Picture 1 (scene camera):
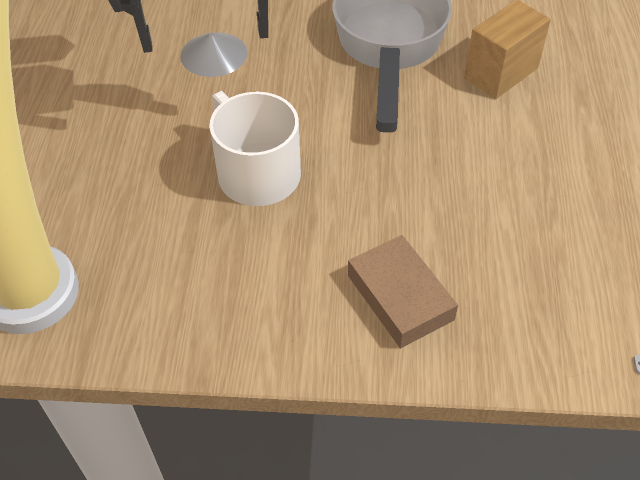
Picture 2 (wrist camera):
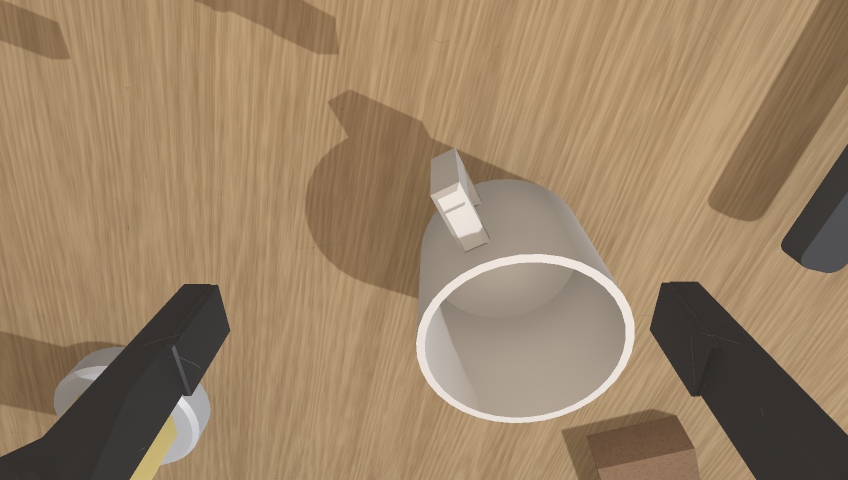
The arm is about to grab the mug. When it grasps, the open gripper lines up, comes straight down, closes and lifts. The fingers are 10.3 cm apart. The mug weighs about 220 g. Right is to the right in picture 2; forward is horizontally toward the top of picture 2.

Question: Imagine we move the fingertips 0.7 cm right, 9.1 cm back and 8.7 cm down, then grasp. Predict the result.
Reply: A finger hits the mug on the way in.

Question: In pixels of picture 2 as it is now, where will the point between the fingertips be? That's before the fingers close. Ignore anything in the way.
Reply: (449, 352)

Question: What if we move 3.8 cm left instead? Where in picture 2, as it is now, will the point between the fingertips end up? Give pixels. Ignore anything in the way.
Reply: (280, 304)

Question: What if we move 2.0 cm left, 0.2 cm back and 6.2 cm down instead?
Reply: (381, 208)

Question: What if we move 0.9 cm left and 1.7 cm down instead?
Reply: (403, 268)
